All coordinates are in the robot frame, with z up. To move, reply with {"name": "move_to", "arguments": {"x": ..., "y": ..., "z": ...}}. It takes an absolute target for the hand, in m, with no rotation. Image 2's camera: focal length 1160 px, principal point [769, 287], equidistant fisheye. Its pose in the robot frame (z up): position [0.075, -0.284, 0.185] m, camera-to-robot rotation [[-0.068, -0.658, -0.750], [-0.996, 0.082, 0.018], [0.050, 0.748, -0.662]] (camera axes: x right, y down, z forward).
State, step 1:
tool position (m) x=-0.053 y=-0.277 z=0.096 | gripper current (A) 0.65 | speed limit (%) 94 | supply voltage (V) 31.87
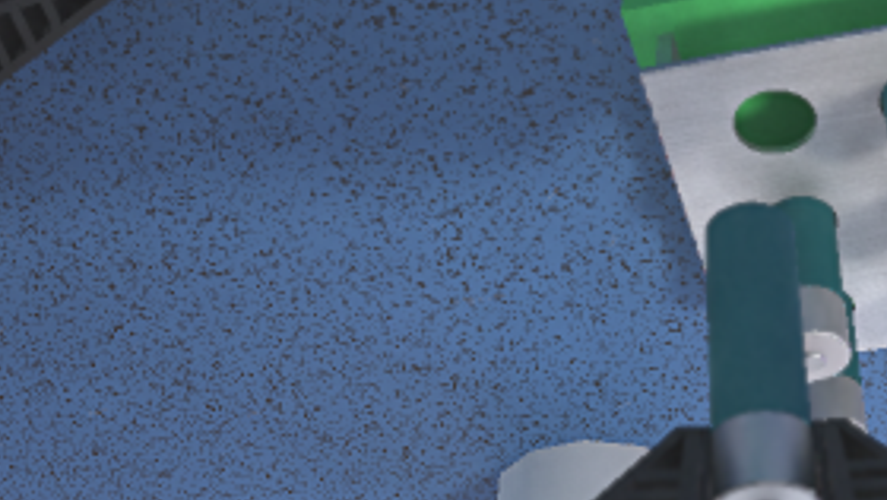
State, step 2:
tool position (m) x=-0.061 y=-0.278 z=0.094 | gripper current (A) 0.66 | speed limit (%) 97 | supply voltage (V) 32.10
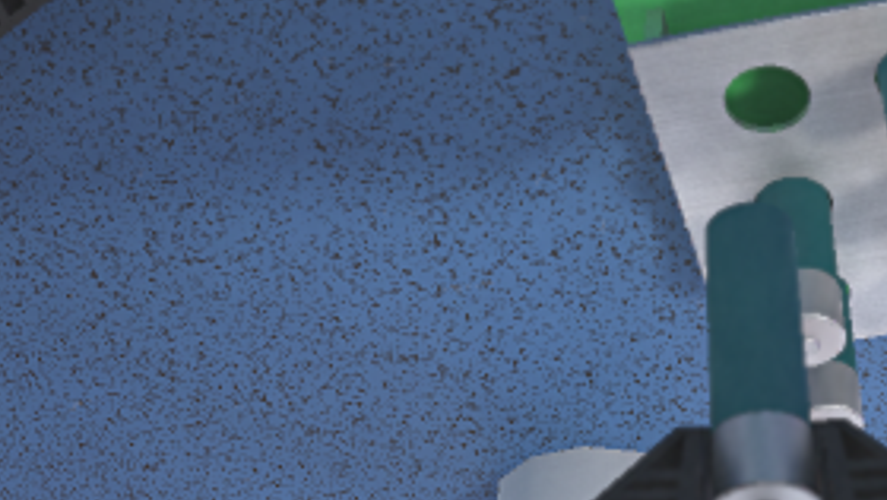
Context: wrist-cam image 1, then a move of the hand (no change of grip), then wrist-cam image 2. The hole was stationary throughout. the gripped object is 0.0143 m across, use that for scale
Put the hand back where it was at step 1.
{"name": "move_to", "arguments": {"x": -0.053, "y": -0.277, "z": 0.096}}
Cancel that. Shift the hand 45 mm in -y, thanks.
{"name": "move_to", "arguments": {"x": -0.061, "y": -0.323, "z": 0.094}}
